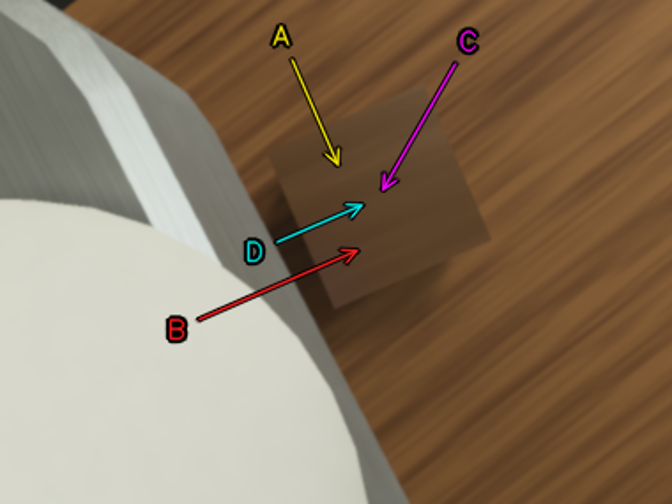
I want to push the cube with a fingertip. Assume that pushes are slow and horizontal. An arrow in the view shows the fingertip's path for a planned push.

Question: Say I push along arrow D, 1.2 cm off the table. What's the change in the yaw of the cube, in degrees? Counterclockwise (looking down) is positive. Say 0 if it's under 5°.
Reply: 0
